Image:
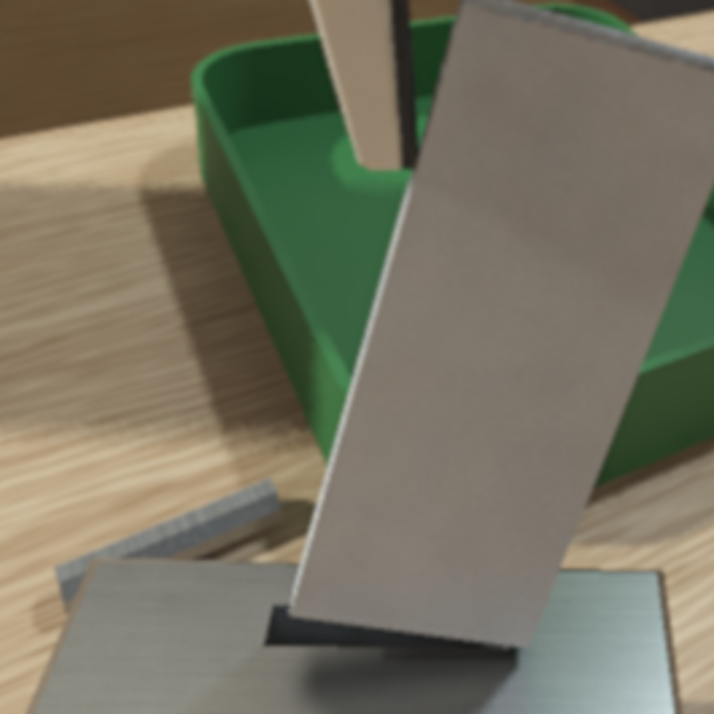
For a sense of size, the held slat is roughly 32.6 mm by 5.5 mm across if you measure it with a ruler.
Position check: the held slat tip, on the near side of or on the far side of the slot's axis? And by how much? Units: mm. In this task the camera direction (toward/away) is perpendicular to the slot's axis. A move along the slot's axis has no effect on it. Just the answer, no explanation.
near side, 2 mm

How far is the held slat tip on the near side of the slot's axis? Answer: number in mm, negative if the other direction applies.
2

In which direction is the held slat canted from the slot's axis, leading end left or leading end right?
left

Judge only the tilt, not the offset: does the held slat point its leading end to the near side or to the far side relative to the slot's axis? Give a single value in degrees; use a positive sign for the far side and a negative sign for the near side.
-6

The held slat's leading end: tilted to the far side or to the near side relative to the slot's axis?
near side

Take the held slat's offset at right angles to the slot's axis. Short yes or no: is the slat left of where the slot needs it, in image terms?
No

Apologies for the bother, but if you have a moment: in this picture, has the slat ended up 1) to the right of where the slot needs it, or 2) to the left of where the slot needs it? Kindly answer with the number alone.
1

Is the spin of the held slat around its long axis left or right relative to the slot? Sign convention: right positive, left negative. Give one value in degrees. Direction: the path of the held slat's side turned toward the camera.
1

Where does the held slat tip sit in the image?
(412, 615)

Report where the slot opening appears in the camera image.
(389, 626)

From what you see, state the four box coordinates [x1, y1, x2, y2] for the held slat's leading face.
[288, 581, 528, 648]

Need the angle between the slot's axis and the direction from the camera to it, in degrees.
33°

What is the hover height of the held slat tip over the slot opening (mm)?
5 mm

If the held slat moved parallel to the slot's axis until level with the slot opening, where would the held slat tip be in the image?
(411, 639)
